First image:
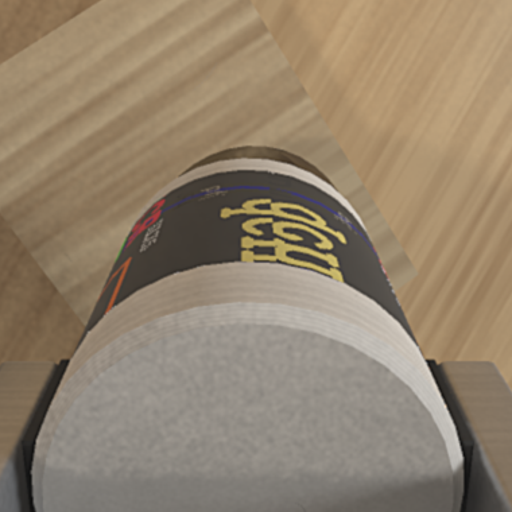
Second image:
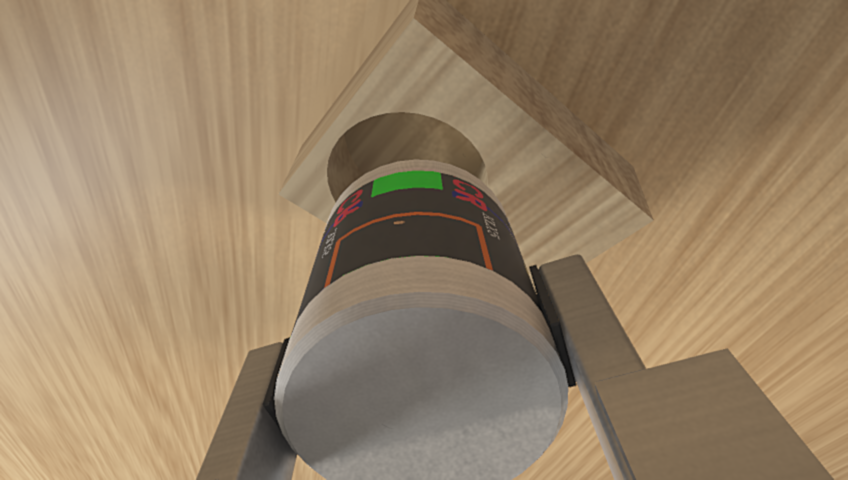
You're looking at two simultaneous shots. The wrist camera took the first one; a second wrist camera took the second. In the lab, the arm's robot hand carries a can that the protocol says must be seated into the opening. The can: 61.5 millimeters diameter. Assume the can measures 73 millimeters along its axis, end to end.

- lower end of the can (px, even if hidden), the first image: (247, 278)
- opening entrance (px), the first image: (252, 251)
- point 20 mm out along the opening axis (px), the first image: (266, 267)
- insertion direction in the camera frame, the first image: [-0.18, -0.12, 0.98]
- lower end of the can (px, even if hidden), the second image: (418, 244)
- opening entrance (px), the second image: (407, 185)
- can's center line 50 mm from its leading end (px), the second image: (420, 345)
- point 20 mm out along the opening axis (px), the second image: (400, 218)
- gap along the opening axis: 34.5 mm
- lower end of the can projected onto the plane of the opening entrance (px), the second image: (426, 183)
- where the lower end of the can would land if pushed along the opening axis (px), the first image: (226, 249)
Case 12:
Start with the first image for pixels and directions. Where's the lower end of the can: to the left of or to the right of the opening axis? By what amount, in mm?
left, 7.7 mm
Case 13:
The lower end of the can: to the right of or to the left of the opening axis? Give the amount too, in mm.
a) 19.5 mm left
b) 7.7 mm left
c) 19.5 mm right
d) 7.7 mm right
b
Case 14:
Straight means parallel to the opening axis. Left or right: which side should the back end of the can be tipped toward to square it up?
Right
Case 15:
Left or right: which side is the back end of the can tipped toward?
Left
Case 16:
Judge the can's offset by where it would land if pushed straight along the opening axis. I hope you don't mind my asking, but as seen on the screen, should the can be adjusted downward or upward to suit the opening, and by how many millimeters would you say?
Downward, 1.1 mm
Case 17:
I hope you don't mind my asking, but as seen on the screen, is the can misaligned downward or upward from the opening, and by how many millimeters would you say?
Upward, 1.1 mm
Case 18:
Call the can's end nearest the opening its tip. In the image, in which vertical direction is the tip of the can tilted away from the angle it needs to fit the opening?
Up
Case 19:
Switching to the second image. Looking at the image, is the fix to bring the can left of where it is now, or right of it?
The fix is to bring it left.
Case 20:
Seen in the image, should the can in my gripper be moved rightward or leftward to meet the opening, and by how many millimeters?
Leftward, 7.4 mm
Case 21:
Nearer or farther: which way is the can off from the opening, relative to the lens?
Nearer
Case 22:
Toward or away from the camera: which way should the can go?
Away from the camera
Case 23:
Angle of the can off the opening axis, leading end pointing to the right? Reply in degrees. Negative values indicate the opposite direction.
-4
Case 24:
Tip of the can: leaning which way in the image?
Left
